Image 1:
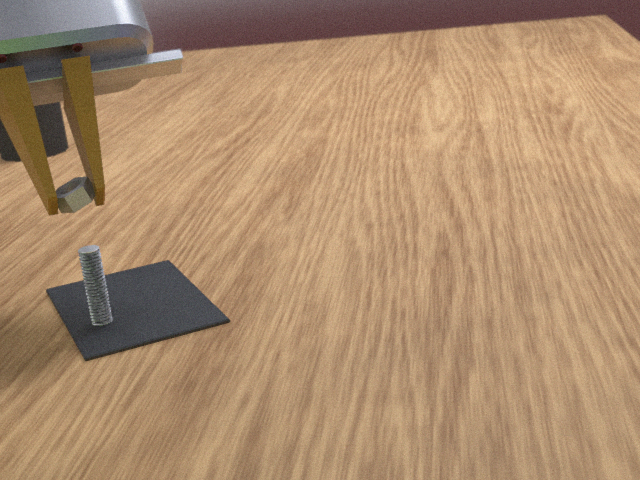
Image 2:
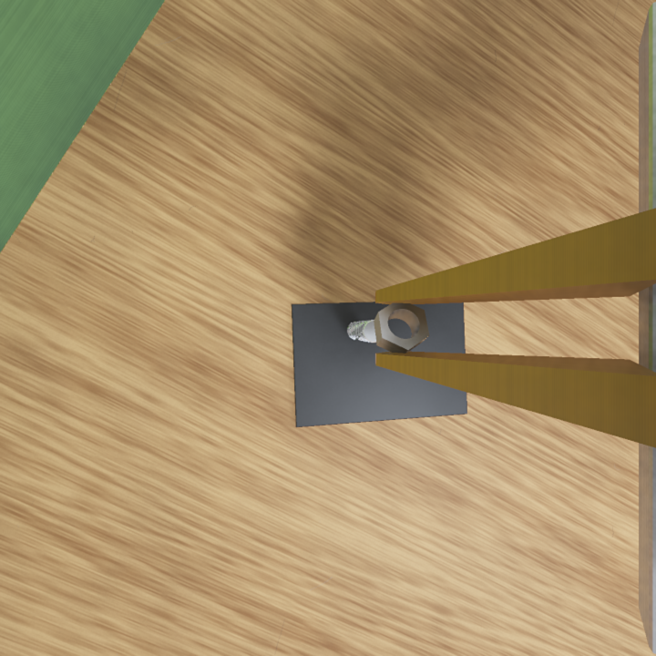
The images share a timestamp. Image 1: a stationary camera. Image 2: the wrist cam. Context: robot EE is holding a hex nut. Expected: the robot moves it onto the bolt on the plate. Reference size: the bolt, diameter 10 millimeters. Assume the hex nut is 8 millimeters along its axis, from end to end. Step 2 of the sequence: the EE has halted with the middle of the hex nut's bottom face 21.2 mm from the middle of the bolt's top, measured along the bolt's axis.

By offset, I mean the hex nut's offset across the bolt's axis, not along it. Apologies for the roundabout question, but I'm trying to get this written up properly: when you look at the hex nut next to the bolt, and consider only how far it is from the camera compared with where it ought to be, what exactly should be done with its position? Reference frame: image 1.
Move it closer to the camera

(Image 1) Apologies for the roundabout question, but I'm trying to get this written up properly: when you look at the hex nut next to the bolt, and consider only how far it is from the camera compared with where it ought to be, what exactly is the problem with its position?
It's too far from the camera
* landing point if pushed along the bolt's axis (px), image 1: [88, 247]
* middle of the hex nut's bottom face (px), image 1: [79, 202]

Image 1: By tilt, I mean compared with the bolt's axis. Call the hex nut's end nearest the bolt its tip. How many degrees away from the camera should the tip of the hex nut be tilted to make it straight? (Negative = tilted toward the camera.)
-6°

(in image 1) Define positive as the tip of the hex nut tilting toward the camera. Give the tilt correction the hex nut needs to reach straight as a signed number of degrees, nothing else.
6
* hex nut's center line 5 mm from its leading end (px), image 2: [400, 327]
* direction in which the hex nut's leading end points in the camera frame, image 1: [0.40, 0.79, 0.47]
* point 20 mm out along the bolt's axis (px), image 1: [80, 206]
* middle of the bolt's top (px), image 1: [88, 248]
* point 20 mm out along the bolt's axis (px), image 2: [389, 331]
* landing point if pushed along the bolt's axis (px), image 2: [379, 331]

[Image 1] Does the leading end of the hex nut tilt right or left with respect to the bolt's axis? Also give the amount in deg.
right, 20°

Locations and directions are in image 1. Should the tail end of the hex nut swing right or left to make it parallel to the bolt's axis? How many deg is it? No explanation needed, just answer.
right, 20°
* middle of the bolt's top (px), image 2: [374, 331]
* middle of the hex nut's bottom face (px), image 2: [396, 332]

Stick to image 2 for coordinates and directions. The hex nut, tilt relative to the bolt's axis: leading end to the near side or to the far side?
far side

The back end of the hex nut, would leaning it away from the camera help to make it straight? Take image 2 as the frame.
Yes
